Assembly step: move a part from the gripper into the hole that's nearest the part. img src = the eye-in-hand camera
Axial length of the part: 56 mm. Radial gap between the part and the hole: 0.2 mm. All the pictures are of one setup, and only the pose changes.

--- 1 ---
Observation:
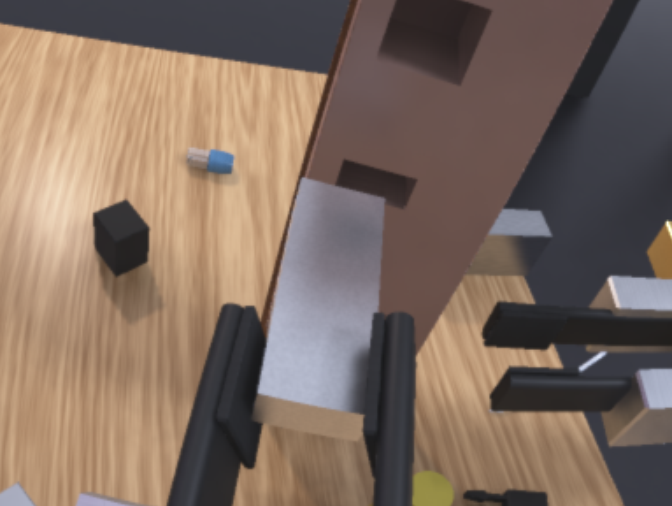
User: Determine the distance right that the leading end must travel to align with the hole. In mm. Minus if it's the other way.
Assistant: 8

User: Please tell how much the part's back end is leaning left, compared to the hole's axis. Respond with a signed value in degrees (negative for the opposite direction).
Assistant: -1

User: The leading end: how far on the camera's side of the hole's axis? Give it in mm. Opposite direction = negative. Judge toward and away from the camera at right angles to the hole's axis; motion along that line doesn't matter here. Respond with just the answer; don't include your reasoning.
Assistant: 8

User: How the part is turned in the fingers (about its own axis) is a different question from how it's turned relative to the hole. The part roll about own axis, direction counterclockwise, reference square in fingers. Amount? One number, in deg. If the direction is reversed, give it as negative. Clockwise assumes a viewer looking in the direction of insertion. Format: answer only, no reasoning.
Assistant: -19

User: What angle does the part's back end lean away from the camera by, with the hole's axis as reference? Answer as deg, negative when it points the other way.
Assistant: 0

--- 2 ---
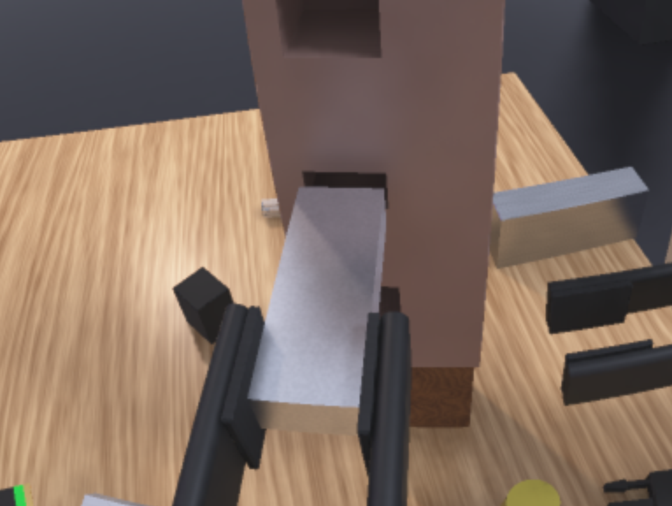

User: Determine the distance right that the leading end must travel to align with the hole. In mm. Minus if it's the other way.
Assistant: 0

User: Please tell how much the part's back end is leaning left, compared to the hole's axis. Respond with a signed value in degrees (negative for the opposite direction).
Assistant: 0

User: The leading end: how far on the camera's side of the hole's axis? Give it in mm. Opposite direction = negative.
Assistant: 0

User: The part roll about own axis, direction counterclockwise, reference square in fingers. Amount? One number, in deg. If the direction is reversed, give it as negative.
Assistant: 0

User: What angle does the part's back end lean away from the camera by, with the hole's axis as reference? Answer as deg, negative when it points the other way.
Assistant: 0

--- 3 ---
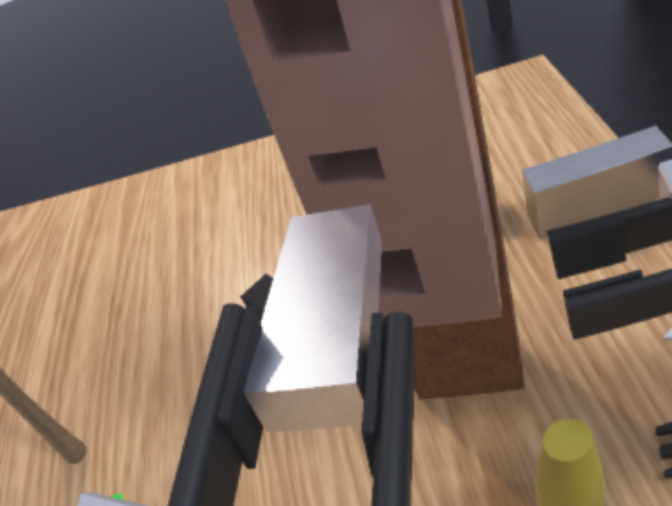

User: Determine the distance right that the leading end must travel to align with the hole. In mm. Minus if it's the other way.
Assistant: 0

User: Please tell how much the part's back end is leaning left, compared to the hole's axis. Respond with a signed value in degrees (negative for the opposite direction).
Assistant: 0

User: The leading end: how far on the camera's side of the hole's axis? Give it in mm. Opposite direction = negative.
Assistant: 6

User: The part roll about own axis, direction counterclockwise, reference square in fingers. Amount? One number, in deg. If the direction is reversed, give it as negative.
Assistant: 11

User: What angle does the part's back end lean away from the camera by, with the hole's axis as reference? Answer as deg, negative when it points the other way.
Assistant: -11

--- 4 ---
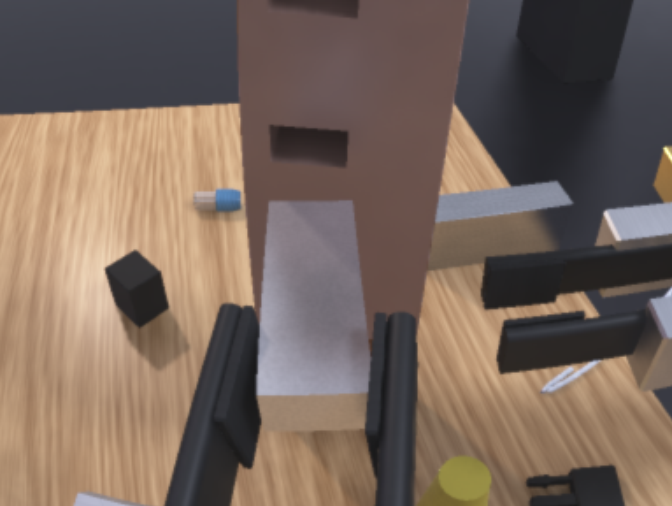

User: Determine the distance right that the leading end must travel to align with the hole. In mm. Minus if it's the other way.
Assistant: -3

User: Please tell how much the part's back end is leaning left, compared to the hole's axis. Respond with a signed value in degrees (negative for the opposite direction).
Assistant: -5

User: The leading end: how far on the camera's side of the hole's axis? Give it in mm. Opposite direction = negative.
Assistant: -7

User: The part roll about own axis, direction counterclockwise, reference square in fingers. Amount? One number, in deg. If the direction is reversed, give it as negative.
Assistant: -4

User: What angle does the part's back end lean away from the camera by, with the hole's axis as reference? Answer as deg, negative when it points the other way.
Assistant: -5
